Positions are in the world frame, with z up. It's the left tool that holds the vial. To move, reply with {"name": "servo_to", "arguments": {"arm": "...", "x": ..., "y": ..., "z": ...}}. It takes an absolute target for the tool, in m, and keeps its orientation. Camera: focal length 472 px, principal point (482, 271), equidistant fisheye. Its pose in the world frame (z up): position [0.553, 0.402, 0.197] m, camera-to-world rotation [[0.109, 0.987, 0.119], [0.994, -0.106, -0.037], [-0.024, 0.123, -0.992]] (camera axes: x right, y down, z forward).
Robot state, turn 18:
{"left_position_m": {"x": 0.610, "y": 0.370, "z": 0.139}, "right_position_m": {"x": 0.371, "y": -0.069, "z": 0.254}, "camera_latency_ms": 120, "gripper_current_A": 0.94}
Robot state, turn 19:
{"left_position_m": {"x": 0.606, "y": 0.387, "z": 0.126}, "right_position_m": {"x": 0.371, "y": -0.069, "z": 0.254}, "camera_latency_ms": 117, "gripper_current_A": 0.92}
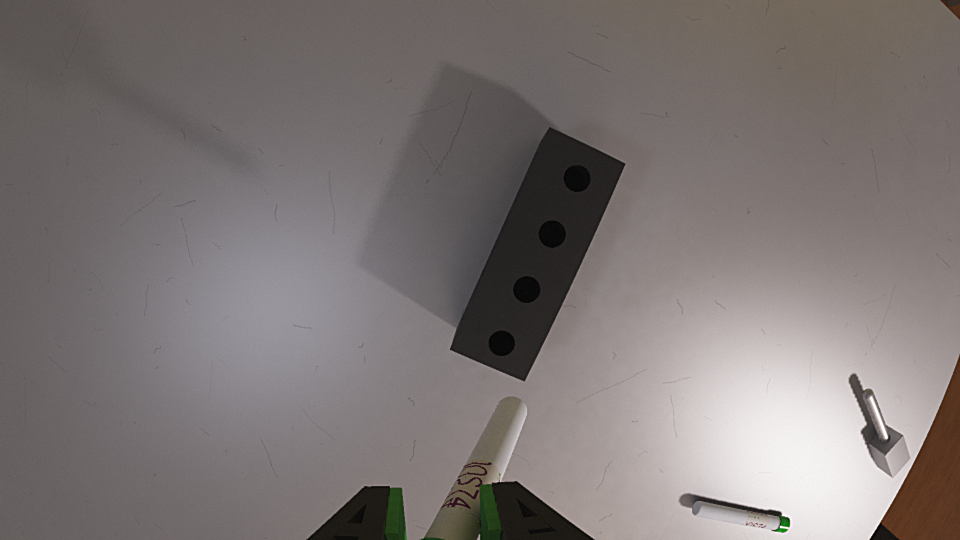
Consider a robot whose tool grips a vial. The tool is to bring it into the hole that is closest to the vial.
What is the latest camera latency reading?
117 ms

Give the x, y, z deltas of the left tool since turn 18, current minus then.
{"x": -0.004, "y": 0.017, "z": -0.013}

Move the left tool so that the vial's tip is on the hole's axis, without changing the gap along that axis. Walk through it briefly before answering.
Now at {"x": 0.606, "y": 0.387, "z": 0.126}
Move by {"x": -0.006, "y": -0.002, "z": 0.000}
x: 0.606 - 0.006 = 0.600
y: 0.387 - 0.002 = 0.385
z: 0.126 + 0.000 = 0.126
Final answer: {"name": "servo_to", "arguments": {"arm": "left", "x": 0.600, "y": 0.385, "z": 0.126}}
